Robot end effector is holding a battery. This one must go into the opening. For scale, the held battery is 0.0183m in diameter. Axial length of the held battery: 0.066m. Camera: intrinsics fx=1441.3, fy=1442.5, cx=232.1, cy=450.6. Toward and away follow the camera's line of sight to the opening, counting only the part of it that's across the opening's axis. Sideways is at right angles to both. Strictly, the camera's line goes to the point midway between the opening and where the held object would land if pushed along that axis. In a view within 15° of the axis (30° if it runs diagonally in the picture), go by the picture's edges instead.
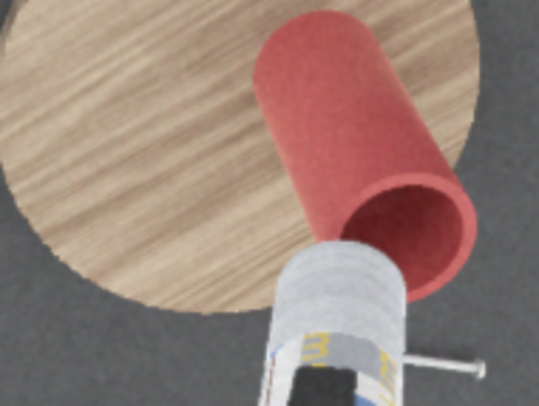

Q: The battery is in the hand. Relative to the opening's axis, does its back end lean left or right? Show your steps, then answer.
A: Leading end at (341, 292)
10 mm back along its center line: (337, 335)
If it were straight, that would be at (358, 335)
The difference has a component of 20.0 px left
At about 7.33 px/mm, that's 20.0 / 7.33 = 2.7 mm
Its back end leans asin(2.7 / 10) = 16° that way, so its leading end points right
So: Left
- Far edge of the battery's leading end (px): (362, 341)
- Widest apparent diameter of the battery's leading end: 128 px
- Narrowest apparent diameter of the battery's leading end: 104 px
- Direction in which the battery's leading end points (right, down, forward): [0.11, -0.67, 0.73]

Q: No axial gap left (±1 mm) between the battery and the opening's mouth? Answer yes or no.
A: No
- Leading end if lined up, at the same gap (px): (421, 283)
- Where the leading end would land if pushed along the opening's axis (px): (323, 250)
